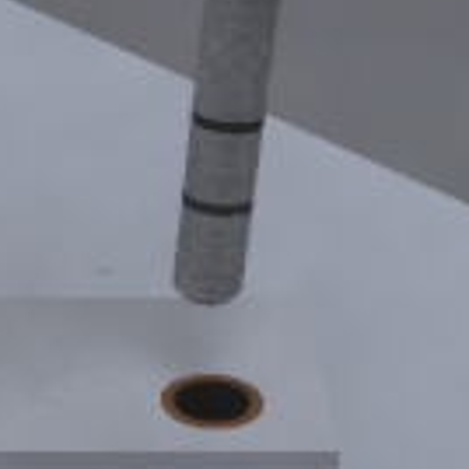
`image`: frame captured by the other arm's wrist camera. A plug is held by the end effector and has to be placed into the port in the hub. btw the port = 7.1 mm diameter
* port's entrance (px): (212, 401)
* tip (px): (206, 295)
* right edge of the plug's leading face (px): (230, 297)
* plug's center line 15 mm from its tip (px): (225, 138)
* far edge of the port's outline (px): (213, 380)
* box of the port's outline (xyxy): [172, 381, 251, 422]
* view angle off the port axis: 58.0°
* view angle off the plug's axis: 66.2°
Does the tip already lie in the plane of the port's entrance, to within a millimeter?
no
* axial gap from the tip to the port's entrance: 7.7 mm
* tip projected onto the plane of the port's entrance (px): (201, 367)
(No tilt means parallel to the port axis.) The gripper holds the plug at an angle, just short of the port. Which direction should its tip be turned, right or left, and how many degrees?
Right, 3.2 degrees
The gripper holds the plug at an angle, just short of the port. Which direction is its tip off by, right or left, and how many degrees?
Left, 3.2 degrees
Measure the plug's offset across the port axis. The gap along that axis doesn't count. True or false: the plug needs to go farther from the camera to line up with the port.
False
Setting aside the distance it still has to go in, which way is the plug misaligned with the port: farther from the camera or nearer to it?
Farther
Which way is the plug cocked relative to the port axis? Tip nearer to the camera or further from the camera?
nearer
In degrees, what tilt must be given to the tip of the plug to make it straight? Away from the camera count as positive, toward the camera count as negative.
+5.0°
